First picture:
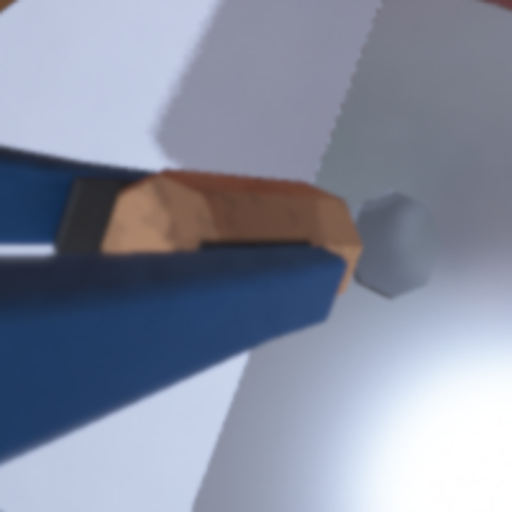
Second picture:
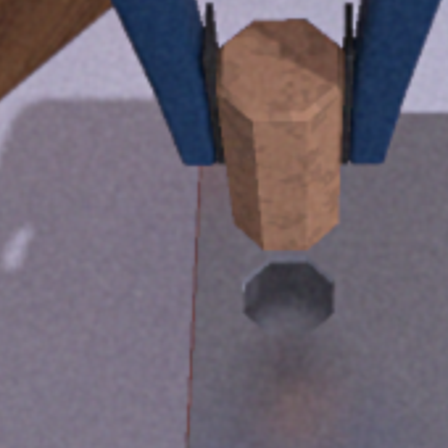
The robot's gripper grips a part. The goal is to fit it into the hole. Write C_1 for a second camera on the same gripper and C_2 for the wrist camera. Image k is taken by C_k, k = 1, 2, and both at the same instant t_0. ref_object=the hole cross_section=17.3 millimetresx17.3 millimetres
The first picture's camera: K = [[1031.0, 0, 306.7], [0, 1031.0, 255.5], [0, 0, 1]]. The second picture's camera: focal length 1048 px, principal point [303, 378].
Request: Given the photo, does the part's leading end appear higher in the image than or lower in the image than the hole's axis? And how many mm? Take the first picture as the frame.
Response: 0 mm

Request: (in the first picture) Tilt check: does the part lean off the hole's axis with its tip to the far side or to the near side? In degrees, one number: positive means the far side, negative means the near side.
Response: 0

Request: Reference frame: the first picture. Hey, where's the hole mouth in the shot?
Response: [391, 244]

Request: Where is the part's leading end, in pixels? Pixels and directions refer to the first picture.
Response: [307, 245]

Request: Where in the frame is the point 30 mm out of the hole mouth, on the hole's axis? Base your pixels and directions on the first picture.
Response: [309, 246]

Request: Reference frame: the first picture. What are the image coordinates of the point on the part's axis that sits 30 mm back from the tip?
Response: [187, 247]

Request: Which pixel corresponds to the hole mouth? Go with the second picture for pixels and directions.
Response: [288, 295]

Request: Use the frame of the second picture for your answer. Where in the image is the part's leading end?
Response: [286, 207]

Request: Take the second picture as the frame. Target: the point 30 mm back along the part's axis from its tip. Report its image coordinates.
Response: [281, 90]

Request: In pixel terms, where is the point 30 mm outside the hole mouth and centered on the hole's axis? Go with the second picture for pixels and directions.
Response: [286, 211]

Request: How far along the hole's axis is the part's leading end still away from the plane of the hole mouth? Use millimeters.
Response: 31 mm

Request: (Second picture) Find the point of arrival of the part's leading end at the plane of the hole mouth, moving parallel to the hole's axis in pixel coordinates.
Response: [288, 295]

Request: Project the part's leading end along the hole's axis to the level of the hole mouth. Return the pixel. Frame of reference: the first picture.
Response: [391, 244]

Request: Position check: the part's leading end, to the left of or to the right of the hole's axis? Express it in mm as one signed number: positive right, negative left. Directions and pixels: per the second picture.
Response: 0

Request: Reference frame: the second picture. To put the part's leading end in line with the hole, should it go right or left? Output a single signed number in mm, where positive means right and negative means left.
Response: 0
